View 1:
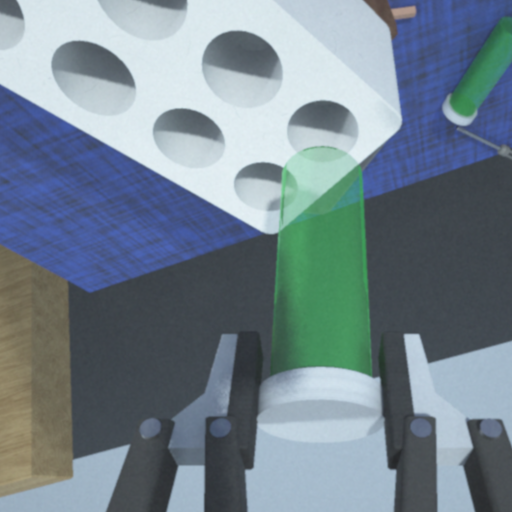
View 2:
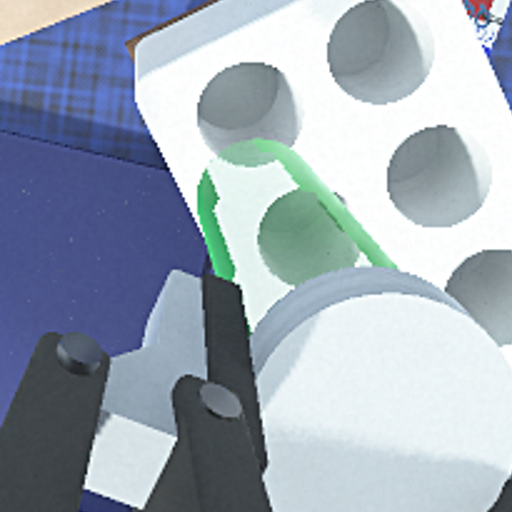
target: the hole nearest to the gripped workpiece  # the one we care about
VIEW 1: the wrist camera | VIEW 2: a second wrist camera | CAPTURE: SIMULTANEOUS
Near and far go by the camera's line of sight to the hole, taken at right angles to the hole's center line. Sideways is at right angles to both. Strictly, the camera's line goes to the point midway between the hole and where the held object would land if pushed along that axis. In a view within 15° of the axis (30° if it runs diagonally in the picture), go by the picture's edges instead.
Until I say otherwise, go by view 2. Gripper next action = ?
Move the gripped workpiece 7.5 mm right and 6.9 mm toward the camera. Then guide it straight in.
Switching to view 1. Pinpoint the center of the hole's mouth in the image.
(322, 132)
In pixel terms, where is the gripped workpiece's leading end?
(322, 176)
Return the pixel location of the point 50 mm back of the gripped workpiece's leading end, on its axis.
(321, 304)
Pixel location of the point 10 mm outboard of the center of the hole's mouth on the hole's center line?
(322, 150)
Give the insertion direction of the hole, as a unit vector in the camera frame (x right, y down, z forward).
[0.00, -0.85, 0.52]
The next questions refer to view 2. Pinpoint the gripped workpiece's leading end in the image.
(256, 198)
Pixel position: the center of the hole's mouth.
(250, 114)
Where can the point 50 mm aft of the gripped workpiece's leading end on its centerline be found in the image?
(311, 297)
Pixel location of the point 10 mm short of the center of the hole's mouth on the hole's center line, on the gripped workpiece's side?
(256, 124)
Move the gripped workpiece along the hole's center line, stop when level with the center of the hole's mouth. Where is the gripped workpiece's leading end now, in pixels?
(235, 151)
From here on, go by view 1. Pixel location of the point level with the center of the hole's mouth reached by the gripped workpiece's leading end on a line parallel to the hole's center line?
(322, 109)
